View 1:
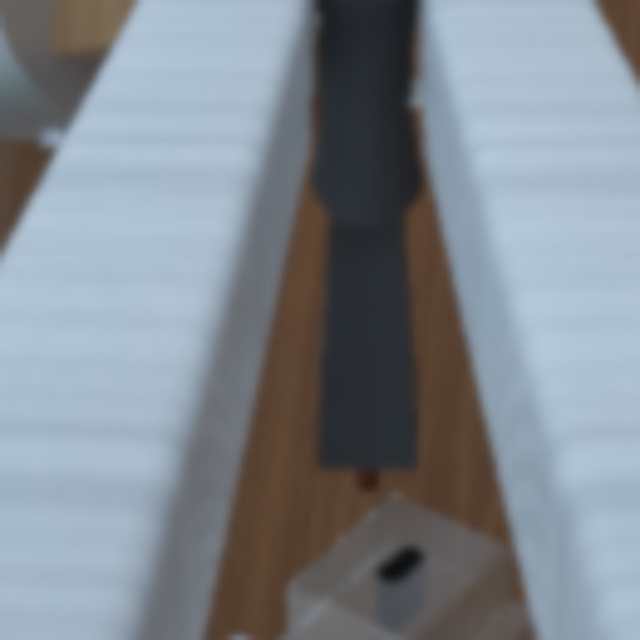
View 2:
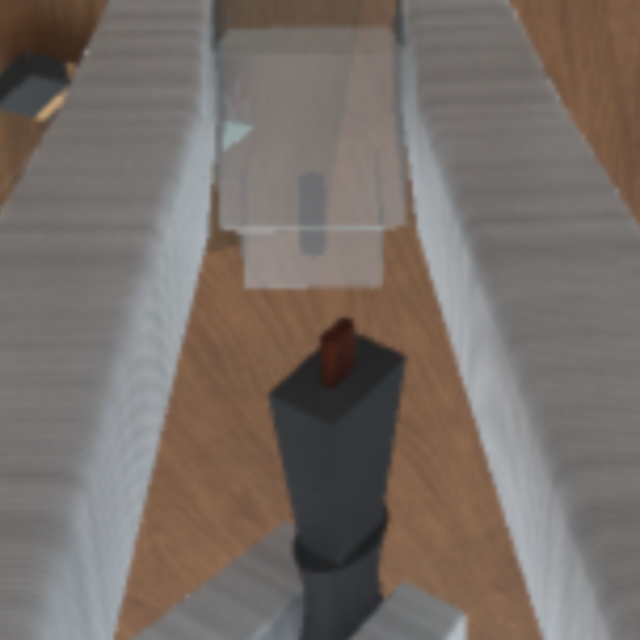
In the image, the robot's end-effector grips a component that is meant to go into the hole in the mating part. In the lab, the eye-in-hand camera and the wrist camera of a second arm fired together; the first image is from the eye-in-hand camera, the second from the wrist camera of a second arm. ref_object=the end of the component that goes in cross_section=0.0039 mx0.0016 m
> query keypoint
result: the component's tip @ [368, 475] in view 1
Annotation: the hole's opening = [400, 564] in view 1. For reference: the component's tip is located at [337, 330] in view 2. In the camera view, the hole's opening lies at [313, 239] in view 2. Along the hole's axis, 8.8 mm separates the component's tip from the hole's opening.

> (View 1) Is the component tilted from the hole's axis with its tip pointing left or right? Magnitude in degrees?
0.7° left

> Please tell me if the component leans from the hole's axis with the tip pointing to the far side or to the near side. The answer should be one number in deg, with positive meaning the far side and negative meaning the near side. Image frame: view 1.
-0.6

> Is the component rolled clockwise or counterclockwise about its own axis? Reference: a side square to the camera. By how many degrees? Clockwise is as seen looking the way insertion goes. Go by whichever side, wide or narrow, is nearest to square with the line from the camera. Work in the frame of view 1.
Unclear from this view: probably between 18.0° clockwise and 14.0° counterclockwise. A closer look or another angle would help.

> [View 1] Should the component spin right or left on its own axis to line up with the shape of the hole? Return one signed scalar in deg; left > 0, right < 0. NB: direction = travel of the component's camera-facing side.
37.2
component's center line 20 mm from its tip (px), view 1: [367, 243]
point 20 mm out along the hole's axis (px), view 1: [397, 351]
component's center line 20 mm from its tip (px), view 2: [340, 494]
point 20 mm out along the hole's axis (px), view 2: [318, 418]
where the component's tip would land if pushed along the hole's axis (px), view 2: [335, 247]
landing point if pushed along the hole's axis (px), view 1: [371, 564]

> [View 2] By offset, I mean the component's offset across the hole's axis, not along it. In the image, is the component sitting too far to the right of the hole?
Yes

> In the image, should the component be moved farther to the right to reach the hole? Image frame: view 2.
No
